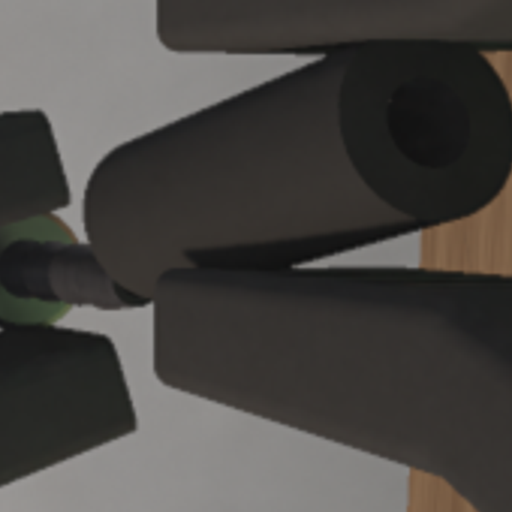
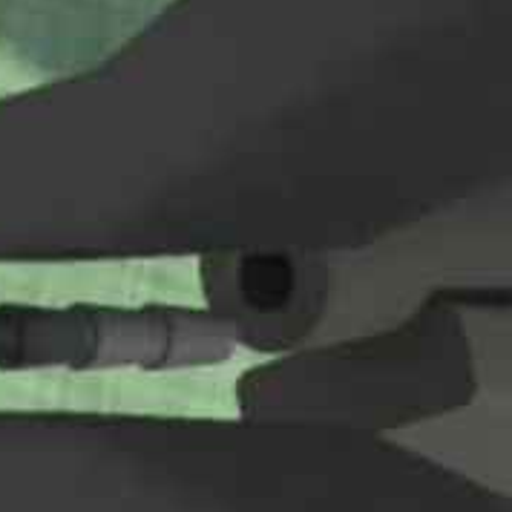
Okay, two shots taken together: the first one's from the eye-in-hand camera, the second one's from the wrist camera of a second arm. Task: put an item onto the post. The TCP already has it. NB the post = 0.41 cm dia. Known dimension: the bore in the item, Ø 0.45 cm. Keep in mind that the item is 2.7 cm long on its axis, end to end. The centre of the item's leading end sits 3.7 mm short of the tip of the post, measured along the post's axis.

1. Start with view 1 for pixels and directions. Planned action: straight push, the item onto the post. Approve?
Not yet. Tilt the item's rear end 11.6 deg down in the image and 5.9 deg towards the camera, pivoting on its leading end. Shift the item 3.7 mm down in the image and 0.6 mm away from the camera. Then push it straight on.
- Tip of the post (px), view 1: [137, 280]
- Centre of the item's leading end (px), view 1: [156, 219]
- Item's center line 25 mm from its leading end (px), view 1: [408, 129]
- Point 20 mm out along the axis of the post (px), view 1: [286, 296]
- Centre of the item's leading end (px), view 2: [262, 275]
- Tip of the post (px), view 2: [218, 337]
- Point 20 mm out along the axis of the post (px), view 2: [494, 337]
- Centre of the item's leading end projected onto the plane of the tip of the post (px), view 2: [209, 275]
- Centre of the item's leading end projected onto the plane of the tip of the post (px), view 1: [132, 218]
